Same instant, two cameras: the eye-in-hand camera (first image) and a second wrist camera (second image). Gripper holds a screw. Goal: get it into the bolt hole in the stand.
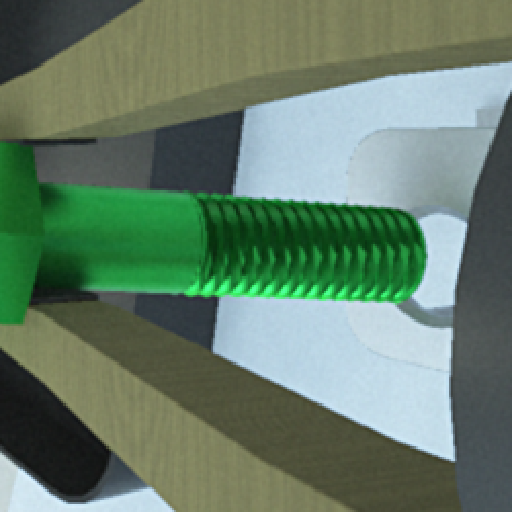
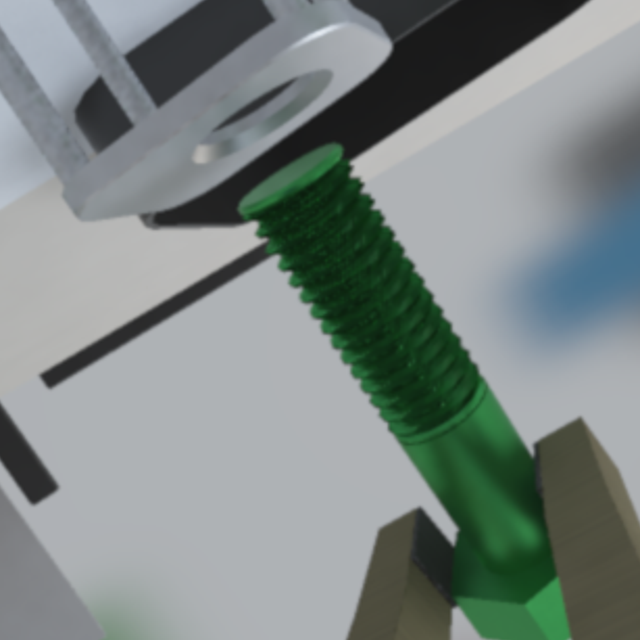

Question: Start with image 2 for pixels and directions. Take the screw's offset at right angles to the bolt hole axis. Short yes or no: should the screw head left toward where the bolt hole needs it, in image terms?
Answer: No

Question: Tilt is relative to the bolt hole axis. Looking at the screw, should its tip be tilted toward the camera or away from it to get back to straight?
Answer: away

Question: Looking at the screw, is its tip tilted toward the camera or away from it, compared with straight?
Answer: toward

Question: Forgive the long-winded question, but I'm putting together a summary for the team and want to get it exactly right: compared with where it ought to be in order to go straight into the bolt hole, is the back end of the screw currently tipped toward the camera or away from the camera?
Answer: Away

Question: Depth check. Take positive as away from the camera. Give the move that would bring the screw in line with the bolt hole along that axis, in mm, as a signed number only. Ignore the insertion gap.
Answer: -3.2

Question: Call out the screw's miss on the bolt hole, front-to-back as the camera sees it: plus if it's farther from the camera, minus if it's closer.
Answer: +3.2 mm
